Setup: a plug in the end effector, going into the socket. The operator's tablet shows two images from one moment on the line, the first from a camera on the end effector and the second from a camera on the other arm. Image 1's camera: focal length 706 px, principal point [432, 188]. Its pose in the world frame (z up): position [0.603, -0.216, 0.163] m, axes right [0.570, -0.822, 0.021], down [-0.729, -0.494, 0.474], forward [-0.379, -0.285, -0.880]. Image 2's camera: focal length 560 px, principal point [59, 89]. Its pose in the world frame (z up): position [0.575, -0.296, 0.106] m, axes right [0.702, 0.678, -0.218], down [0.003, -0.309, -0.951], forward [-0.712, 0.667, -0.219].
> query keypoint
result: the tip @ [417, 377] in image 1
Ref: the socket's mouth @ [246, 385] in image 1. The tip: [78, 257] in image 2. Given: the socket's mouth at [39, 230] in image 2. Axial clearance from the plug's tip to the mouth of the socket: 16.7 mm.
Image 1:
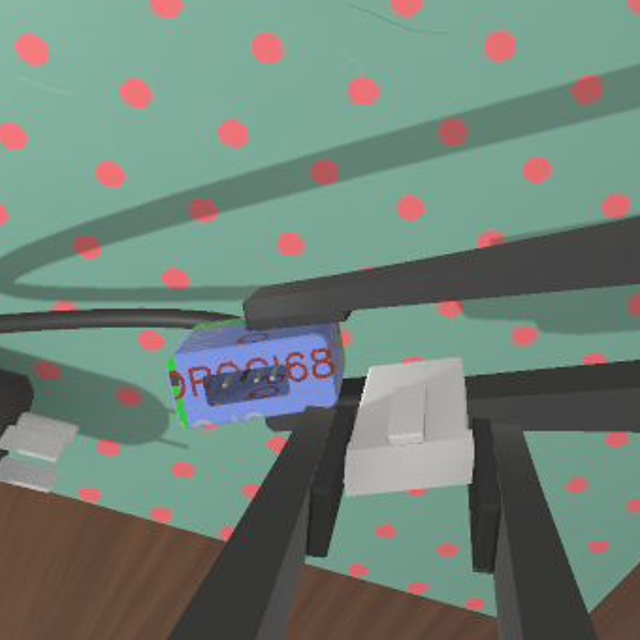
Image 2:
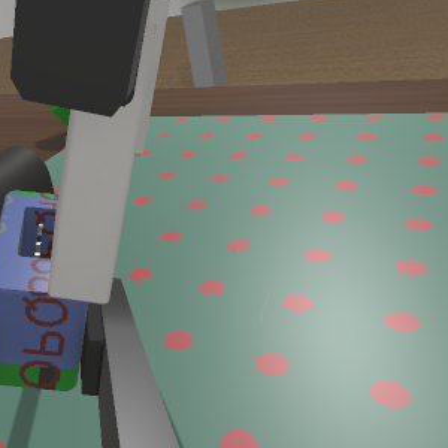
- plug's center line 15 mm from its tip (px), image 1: [413, 421]
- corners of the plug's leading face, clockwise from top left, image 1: [369, 366], [461, 355], [465, 388], [373, 398]
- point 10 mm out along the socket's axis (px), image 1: [233, 411]
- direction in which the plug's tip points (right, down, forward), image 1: [0.02, -0.14, 0.99]
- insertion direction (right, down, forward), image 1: [-0.03, -0.17, 0.98]
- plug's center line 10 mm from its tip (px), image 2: [92, 165]
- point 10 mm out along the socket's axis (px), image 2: [45, 175]
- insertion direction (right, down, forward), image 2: [-0.10, 0.95, 0.28]
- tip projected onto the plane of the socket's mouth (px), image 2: [62, 390]
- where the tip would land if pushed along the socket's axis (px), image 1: [416, 337]

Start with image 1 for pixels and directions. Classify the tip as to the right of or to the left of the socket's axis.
right

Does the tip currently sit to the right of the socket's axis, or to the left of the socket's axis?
right

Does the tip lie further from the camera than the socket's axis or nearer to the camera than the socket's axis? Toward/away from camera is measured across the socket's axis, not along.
nearer

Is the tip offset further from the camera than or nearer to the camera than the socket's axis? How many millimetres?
nearer, 17.1 mm

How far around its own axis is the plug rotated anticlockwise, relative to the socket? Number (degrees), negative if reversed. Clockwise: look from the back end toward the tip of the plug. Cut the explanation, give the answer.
-1

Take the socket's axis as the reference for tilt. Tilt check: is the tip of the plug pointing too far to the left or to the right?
right

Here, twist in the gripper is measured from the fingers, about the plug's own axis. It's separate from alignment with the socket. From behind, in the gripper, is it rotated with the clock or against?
against

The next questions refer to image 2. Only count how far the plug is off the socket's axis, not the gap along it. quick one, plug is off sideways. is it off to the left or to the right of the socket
to the right
